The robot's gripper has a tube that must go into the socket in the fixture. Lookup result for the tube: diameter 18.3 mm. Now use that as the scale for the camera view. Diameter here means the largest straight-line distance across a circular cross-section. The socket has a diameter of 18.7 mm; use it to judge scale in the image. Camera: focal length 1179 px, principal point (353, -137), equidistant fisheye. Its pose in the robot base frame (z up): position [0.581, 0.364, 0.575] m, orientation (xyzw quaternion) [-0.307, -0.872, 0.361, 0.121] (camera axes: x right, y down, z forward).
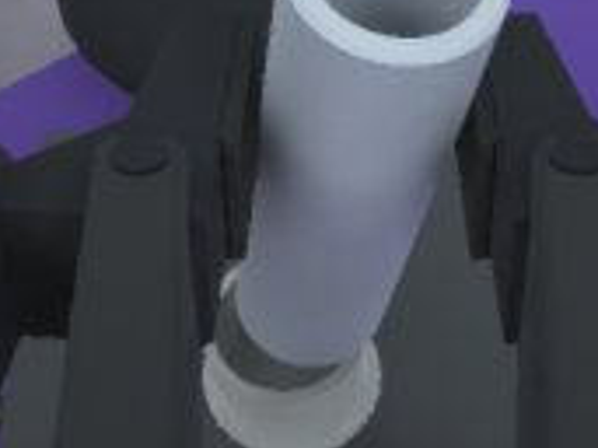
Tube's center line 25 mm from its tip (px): (333, 209)
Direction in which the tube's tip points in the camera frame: [-0.13, 0.69, 0.71]
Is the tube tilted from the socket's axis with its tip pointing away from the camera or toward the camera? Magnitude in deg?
2° away
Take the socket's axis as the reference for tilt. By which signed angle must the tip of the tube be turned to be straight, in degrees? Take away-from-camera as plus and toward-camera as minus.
-2°
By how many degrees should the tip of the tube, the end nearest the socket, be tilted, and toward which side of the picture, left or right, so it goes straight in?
8° to the right
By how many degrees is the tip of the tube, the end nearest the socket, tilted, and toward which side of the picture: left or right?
8° to the left
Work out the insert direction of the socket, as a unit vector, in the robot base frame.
[0.00, 0.00, -1.00]
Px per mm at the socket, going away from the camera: 6.9
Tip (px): (309, 298)
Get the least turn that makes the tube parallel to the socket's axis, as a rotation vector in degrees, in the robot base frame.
[6, 6, 0]
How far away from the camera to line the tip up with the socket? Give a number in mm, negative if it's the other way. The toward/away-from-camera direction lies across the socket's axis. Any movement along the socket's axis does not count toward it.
1
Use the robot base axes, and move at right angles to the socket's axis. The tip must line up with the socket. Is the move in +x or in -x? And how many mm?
3 mm +x
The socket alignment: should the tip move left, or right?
Left
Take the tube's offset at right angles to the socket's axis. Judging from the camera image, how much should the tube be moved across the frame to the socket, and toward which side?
4 mm toward the left
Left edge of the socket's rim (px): (212, 333)
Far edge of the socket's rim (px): (275, 263)
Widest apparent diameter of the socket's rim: 142 px
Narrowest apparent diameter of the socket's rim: 128 px
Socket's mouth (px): (283, 325)
